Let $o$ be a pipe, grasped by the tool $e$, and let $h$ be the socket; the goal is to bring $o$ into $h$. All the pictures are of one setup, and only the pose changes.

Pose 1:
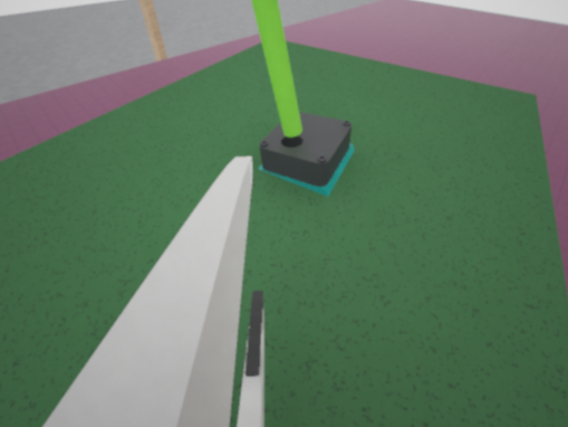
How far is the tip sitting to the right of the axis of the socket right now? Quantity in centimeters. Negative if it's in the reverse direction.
0.1
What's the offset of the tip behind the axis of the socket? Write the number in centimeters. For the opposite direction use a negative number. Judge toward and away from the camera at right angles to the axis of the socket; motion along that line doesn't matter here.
0.8
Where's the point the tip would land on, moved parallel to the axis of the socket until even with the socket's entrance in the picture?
(293, 136)
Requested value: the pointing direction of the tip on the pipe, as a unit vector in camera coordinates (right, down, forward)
[0.21, 0.74, 0.64]
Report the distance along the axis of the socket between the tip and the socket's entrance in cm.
0.5 cm

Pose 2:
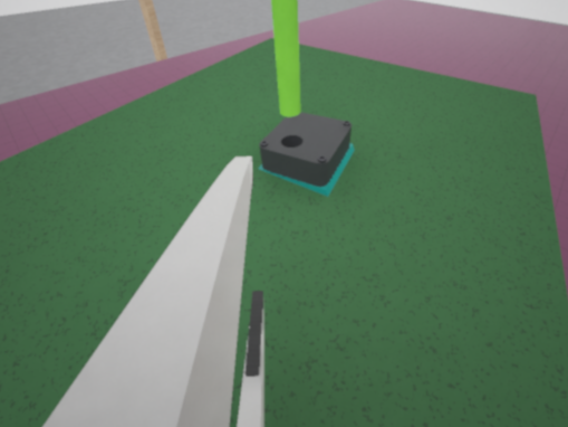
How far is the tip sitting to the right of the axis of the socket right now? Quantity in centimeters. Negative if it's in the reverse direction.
0.0
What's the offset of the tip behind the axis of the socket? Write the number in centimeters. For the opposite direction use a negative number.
0.0
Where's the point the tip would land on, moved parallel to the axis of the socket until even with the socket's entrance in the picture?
(291, 141)
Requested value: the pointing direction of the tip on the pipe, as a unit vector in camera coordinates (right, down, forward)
[0.07, 0.77, 0.63]
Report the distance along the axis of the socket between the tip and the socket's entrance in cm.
2.9 cm

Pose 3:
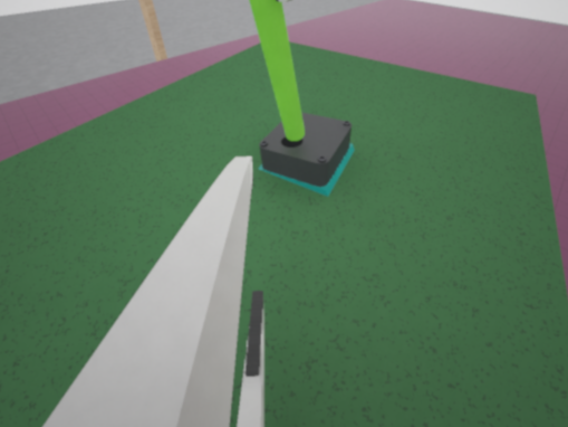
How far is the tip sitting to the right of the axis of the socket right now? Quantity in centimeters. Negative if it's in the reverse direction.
0.3
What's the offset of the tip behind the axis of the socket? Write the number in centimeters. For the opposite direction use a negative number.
0.1
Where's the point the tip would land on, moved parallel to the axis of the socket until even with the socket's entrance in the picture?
(295, 140)
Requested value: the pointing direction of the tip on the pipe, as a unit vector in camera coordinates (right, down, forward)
[0.19, 0.54, 0.82]
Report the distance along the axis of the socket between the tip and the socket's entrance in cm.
0.7 cm

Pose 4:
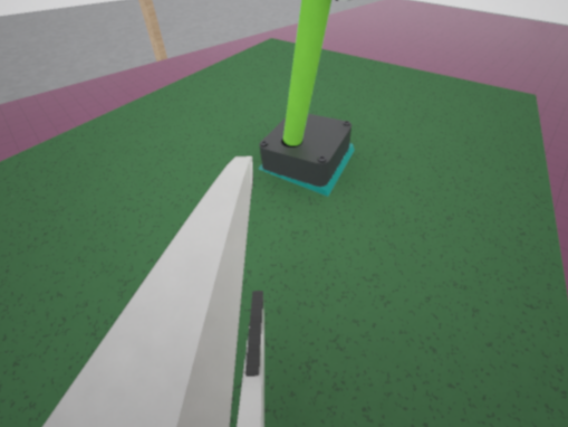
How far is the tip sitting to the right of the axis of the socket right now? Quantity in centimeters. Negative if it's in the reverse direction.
0.1
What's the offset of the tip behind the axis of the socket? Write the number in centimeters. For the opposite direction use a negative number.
0.1
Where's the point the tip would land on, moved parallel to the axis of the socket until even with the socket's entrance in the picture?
(293, 140)
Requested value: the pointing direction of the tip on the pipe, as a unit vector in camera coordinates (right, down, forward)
[-0.08, 0.62, 0.78]
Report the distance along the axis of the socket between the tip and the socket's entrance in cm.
0.2 cm

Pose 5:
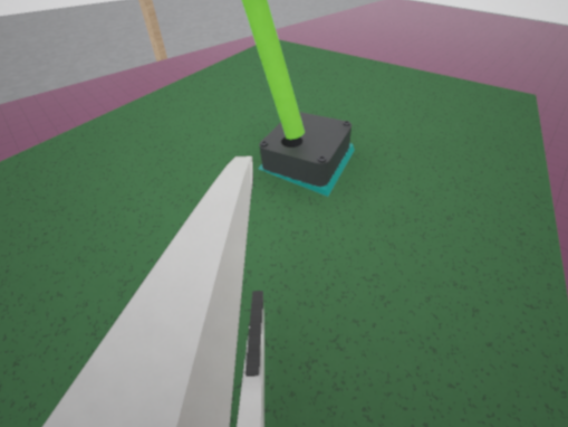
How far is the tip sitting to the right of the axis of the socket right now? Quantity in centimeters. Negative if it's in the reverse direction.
0.3
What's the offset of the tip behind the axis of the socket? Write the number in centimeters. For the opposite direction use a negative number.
0.2
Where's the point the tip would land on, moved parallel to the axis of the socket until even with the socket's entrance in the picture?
(295, 140)
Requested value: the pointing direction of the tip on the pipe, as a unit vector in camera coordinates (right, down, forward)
[0.29, 0.81, 0.51]
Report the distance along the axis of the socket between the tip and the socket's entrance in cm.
0.6 cm

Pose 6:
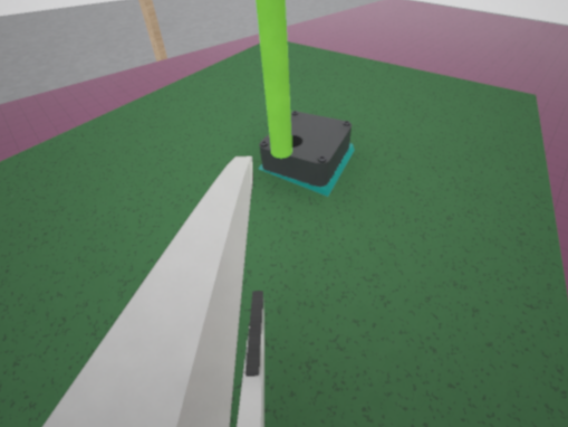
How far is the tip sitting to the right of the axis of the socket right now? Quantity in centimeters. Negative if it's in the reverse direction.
-0.9
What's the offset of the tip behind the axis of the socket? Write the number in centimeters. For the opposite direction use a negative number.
-2.3
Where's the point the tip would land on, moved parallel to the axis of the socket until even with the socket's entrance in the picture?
(282, 157)
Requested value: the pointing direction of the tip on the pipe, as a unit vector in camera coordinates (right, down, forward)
[0.06, 0.78, 0.63]
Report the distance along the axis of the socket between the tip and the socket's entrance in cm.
0.6 cm

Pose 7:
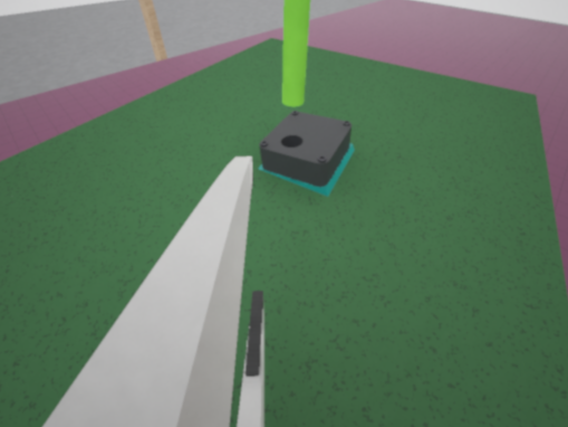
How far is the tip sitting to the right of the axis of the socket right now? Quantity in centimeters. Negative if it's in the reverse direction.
0.3
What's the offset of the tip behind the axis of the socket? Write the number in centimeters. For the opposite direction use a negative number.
-0.3
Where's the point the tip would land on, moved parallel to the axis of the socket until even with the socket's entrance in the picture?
(294, 142)
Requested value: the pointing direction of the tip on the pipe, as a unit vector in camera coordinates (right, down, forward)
[-0.01, 0.79, 0.62]
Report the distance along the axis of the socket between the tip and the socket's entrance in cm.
3.9 cm
